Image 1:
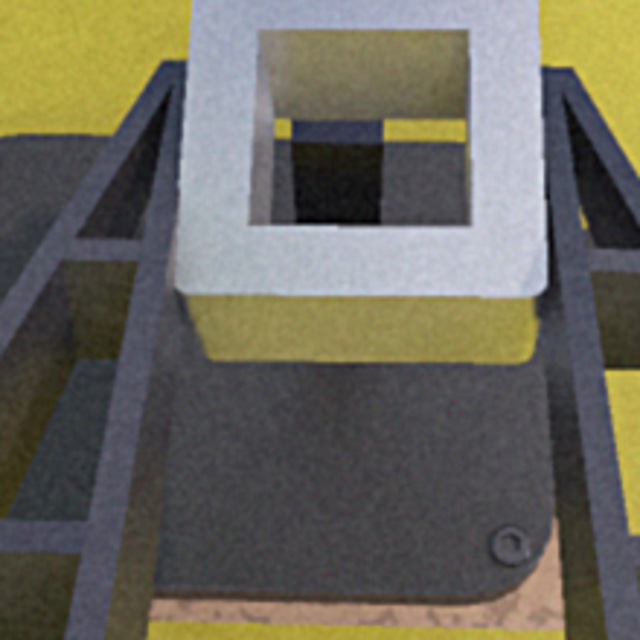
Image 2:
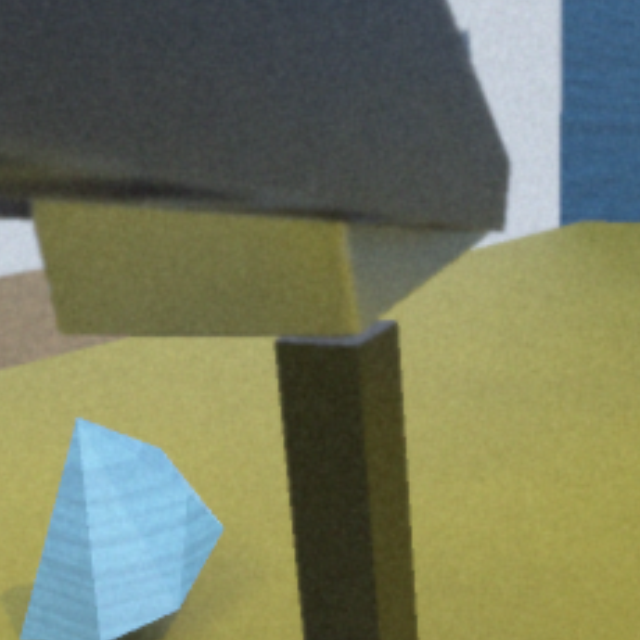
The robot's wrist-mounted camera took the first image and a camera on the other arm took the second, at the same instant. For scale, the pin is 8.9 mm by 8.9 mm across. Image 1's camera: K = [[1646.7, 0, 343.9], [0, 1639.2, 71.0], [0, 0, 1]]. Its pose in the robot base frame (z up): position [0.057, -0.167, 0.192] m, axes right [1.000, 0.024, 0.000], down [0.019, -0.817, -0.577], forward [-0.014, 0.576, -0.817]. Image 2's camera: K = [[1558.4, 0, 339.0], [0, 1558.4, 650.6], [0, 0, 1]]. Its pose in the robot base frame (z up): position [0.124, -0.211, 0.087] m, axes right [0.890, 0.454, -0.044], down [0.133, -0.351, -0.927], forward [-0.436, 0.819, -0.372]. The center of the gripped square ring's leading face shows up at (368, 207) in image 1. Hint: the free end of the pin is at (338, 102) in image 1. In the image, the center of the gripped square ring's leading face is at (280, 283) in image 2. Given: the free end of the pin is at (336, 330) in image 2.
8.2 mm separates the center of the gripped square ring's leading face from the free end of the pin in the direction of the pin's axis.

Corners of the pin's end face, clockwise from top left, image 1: (294, 62), (384, 63), (383, 143), (290, 141)
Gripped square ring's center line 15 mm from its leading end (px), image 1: (362, 136)
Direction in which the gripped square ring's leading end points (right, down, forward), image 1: [0.04, 0.45, 0.89]
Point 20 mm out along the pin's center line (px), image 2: (319, 113)
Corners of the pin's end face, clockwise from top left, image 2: (273, 340), (317, 317), (398, 320), (357, 345)
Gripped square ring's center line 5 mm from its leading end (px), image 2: (270, 224)
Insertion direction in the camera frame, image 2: [0.08, 0.90, 0.43]
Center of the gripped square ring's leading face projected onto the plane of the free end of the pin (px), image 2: (289, 377)
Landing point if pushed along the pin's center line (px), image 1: (367, 246)
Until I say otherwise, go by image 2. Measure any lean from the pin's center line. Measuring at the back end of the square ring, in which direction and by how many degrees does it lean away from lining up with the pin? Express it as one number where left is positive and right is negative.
+4°
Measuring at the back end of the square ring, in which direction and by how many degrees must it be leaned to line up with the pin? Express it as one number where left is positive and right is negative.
-4°
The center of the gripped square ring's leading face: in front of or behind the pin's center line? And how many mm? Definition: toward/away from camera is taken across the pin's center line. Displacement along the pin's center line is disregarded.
In front, 14.9 mm
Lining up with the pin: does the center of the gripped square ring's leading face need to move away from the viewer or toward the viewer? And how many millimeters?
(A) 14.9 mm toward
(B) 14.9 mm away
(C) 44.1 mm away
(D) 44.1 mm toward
B
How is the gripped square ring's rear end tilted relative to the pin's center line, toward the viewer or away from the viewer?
Toward
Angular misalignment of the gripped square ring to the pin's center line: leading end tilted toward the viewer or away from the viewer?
Away
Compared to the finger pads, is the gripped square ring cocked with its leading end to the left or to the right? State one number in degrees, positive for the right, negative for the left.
2
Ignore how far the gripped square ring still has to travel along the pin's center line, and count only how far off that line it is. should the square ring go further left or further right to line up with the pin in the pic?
further right
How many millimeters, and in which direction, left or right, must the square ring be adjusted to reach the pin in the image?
4.7 mm, right
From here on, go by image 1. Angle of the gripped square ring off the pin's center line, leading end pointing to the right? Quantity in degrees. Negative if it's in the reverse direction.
2
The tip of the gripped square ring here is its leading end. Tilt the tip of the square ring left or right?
Left
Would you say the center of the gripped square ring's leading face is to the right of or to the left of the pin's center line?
Right
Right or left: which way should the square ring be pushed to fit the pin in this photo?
It should be pushed to the left.
